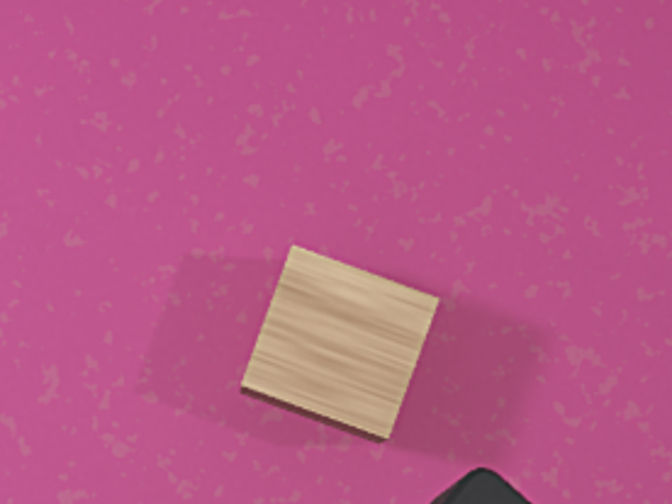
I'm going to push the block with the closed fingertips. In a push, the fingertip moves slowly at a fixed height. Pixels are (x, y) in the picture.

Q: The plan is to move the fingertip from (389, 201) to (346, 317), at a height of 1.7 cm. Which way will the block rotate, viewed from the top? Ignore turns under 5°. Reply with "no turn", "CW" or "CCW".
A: no turn
